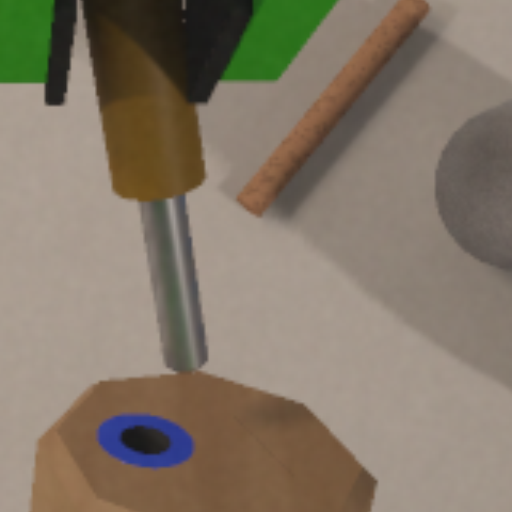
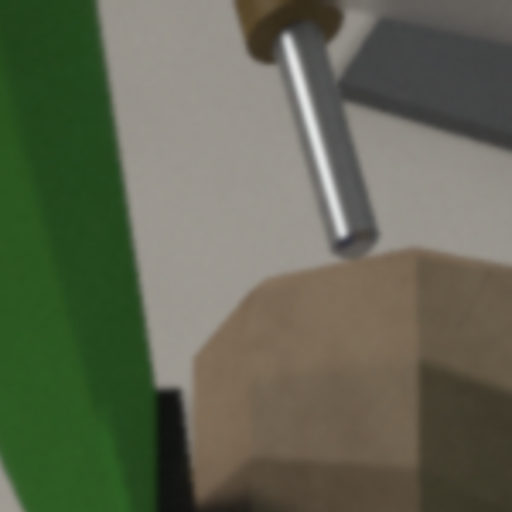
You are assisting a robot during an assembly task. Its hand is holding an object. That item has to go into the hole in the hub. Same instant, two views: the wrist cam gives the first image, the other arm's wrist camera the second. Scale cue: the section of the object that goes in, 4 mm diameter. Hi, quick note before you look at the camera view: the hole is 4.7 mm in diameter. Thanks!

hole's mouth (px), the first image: (145, 440)
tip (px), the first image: (187, 365)
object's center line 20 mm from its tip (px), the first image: (155, 159)
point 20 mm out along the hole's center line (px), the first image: (173, 239)
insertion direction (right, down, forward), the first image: [-0.08, 0.92, 0.39]
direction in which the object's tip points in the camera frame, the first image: [0.19, 0.91, 0.38]
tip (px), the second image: (357, 250)
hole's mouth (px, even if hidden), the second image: (321, 337)
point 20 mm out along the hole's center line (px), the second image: (319, 83)
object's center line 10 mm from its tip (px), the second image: (322, 128)
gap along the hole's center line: 7.4 mm
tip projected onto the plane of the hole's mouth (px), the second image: (357, 344)
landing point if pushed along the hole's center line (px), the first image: (176, 435)
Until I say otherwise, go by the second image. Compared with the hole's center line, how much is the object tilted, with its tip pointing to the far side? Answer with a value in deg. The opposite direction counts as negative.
2
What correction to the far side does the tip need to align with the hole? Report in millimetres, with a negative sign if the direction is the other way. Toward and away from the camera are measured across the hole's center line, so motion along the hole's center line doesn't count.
-1.5
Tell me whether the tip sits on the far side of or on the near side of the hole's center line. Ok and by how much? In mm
far side, 1.5 mm
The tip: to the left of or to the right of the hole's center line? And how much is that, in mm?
right, 2.8 mm
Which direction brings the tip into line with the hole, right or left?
left
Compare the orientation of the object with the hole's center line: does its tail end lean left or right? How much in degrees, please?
left, 15°
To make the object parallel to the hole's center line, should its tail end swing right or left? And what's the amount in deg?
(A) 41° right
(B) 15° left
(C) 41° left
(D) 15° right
D
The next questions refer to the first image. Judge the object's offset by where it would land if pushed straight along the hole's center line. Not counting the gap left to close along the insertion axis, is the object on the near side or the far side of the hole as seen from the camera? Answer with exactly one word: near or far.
far
